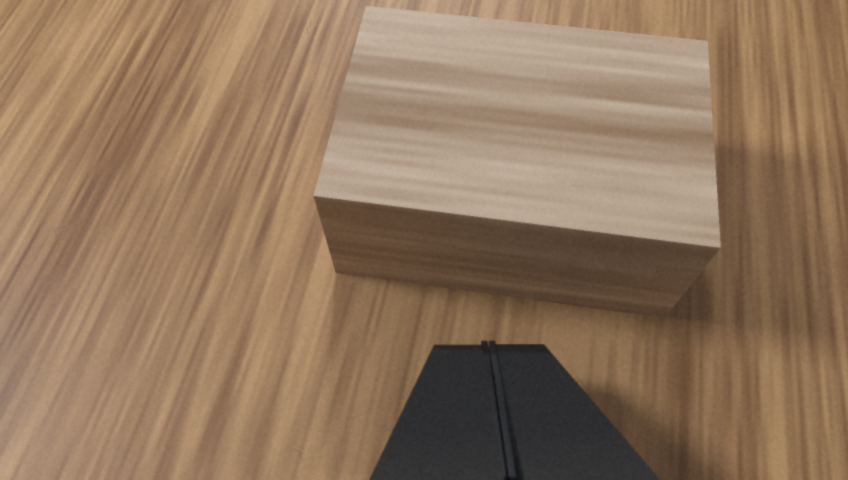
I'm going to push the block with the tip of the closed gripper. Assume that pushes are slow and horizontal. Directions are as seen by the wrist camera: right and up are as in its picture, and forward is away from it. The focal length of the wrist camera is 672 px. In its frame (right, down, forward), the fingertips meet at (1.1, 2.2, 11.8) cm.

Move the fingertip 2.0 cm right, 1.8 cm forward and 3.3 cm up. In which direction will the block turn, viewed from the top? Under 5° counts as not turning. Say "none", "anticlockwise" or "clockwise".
anticlockwise

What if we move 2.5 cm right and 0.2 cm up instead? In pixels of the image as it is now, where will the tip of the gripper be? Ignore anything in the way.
(627, 353)
